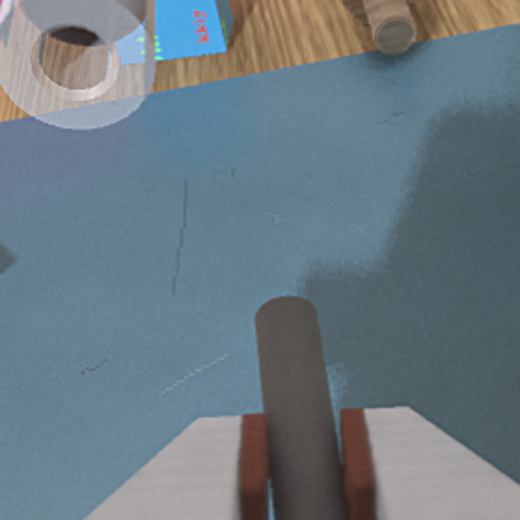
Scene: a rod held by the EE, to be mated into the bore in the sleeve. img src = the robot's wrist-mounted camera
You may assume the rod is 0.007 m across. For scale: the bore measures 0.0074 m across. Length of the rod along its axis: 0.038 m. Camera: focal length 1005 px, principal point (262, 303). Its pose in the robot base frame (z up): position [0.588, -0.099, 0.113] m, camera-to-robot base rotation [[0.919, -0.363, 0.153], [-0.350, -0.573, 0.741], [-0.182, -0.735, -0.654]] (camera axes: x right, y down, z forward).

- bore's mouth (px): (74, 63)
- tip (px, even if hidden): (285, 313)
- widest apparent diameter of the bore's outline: 74 px
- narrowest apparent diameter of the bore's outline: 62 px
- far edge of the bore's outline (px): (78, 94)
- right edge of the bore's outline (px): (111, 62)
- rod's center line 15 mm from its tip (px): (299, 420)
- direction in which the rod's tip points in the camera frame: [-0.08, -0.71, 0.70]
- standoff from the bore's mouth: 14.4 mm
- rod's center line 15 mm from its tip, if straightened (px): (299, 420)
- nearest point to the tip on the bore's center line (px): (66, 146)
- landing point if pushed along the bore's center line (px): (274, 228)
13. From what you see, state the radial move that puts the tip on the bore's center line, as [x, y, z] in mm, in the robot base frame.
[-16.0, 2.9, 26.9]
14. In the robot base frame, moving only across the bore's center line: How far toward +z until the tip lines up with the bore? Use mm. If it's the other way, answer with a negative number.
26.9
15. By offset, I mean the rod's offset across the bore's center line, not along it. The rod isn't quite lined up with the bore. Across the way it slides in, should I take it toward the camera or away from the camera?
toward
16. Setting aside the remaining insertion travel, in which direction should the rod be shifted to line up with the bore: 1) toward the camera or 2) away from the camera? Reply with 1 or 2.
1
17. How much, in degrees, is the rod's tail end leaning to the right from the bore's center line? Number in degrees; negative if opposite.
0
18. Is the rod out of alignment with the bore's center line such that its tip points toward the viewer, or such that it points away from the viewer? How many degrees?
0°
